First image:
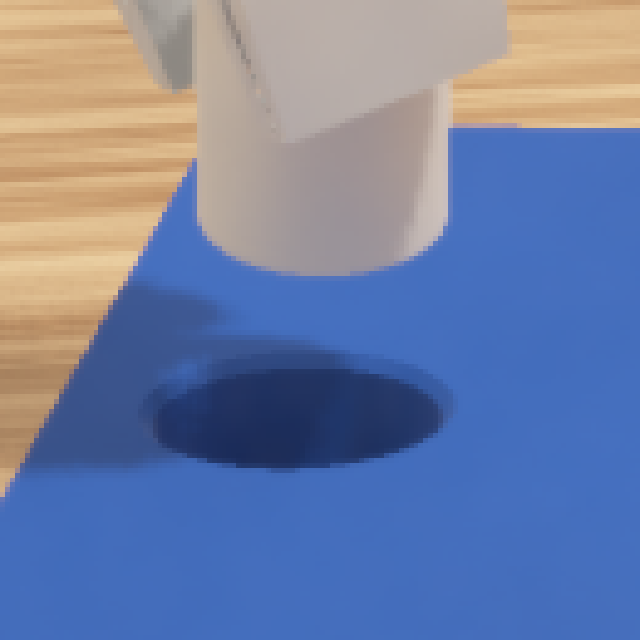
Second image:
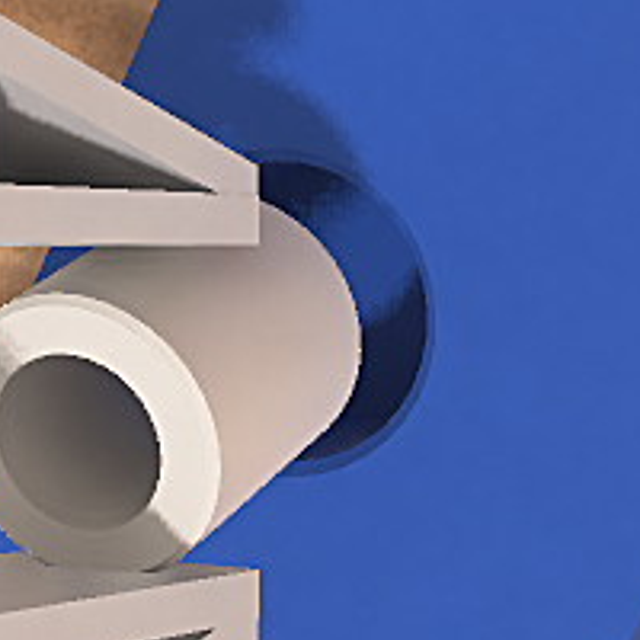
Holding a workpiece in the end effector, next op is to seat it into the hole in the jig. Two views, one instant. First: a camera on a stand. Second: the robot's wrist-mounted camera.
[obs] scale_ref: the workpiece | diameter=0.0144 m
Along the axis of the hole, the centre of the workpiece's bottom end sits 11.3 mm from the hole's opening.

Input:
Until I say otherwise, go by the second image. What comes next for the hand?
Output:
Tilt the workpiece's rear end 10° toward the top of the picture and 5° to the near side, pivoting on its leading end. Move the workpiece 2.6 mm to the far side. Then push it straight in.
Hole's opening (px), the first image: (296,408)
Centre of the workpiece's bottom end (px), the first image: (322,212)
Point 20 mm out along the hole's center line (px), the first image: (283,78)
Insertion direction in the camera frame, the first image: [0.04, 0.93, 0.38]
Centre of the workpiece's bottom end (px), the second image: (231,325)
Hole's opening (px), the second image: (279,313)
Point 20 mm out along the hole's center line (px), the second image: (113,371)
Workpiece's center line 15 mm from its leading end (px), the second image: (93,430)
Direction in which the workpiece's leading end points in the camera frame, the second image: [0.48, -0.31, 0.82]
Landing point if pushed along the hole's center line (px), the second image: (317,295)
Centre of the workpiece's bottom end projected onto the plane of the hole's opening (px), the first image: (329,395)
